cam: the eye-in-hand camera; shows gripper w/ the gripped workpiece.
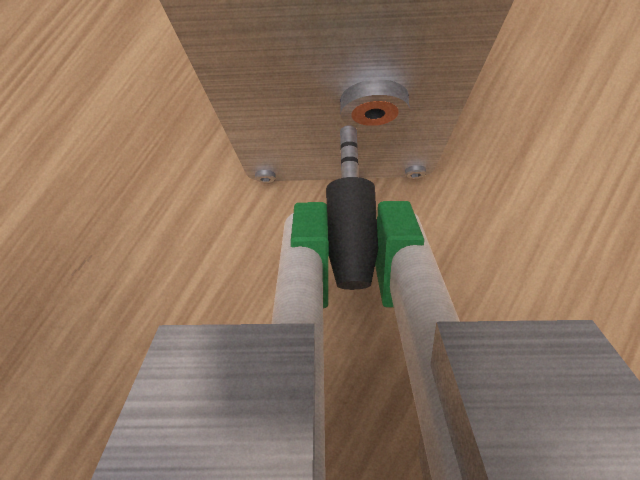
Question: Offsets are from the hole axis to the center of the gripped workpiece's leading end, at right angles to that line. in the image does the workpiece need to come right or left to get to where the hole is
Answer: right
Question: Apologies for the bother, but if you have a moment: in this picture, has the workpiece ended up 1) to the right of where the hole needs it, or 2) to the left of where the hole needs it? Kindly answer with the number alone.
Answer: 2
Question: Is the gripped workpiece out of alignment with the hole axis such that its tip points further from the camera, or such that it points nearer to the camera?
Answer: Further
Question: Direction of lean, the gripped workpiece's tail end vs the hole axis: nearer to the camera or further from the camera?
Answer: Nearer
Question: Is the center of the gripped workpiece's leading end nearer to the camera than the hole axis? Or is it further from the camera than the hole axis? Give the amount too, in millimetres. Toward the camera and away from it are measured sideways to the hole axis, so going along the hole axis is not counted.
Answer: Further, 1.6 mm
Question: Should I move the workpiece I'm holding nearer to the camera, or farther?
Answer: I should move it nearer.
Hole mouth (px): (374, 113)
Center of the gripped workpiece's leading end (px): (348, 128)
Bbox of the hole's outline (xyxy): [364, 108, 385, 119]
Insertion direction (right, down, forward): [-0.01, -0.97, 0.26]
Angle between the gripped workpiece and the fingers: 39°
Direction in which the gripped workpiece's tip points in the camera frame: [-0.01, -0.94, 0.35]
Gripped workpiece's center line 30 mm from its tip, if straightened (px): (352, 268)
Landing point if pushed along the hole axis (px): (348, 119)
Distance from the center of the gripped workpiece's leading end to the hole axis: 5.9 mm
